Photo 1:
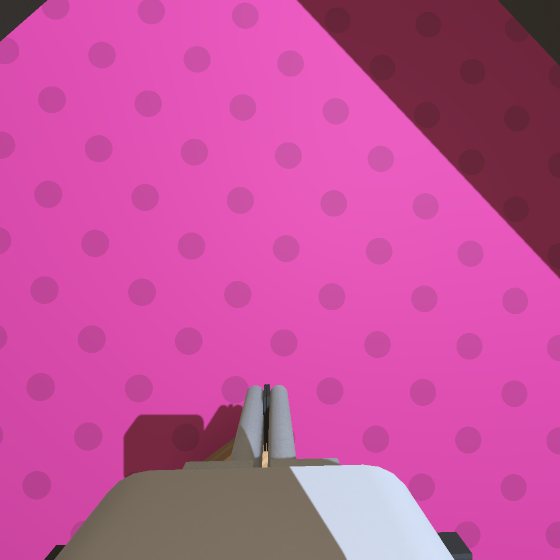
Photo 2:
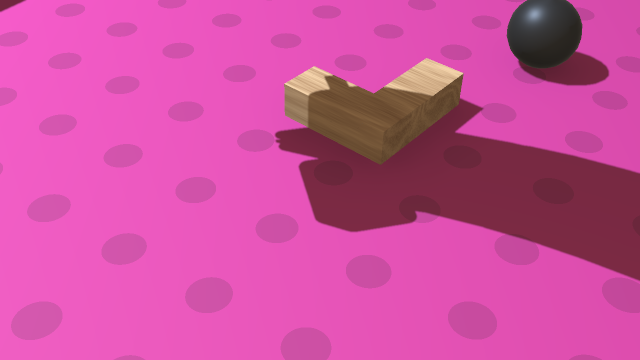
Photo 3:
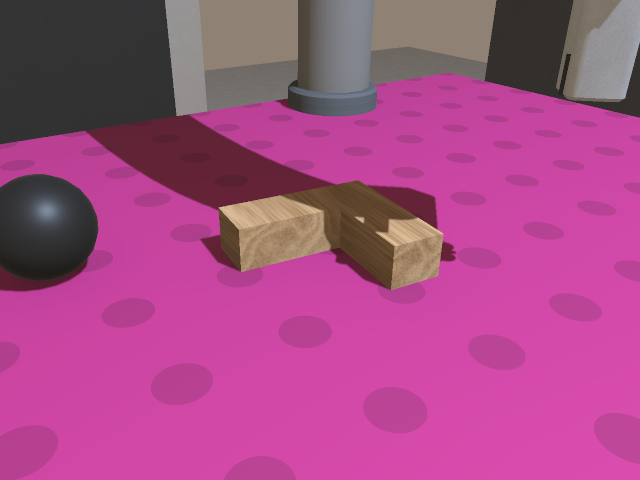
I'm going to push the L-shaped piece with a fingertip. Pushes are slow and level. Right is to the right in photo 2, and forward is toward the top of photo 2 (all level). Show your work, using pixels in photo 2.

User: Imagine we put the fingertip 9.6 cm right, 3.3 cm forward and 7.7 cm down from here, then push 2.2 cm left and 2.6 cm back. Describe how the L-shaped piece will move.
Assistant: Center of mass: [377, 107]
Path: [353, 70] to [320, 91]
Looking along the push, its line passes 3.3 cm right of the center of mass.
Pushing on the right turns it counterclockwise.
Answer: It slides, and turns counterclockwise by about 25° (seen from above).
